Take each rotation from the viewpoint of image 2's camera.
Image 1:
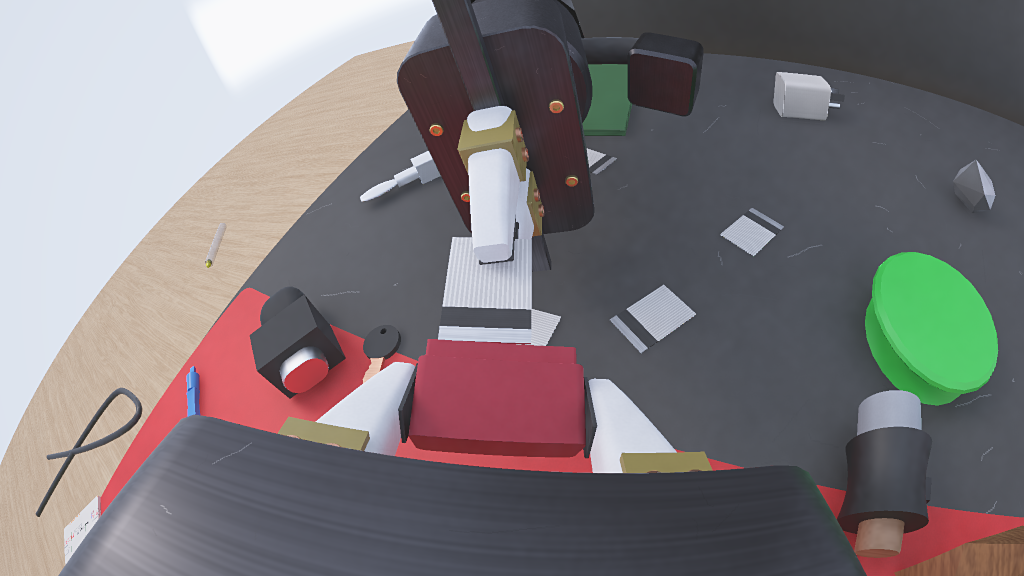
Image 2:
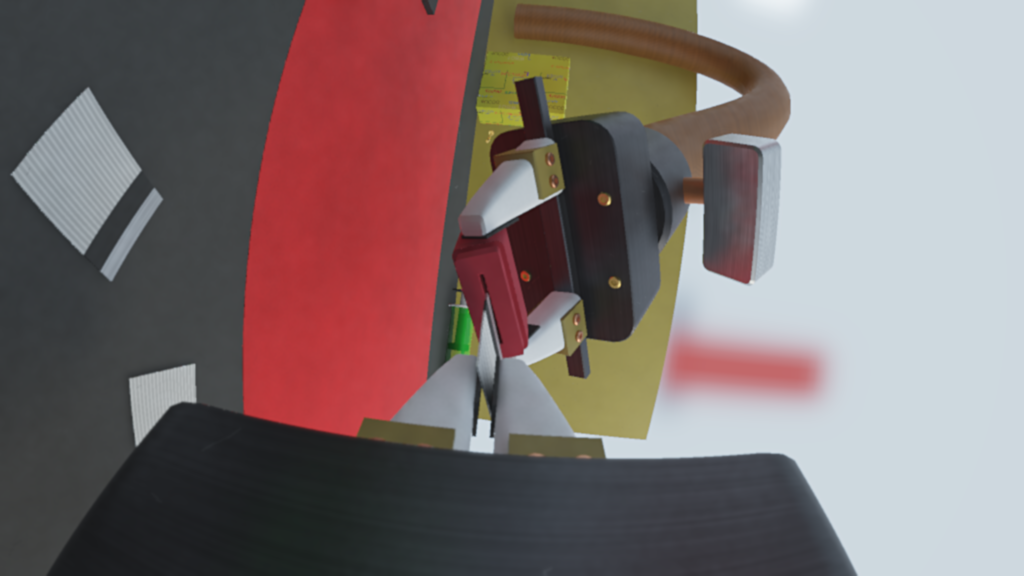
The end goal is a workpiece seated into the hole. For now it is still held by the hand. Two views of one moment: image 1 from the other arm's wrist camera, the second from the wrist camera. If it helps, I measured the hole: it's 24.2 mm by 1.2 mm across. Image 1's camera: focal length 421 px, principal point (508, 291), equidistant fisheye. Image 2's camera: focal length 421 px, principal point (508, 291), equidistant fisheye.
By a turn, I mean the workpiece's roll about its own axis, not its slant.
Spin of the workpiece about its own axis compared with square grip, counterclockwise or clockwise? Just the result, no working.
counterclockwise
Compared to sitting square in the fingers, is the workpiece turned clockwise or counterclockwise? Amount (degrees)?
counterclockwise, 15°
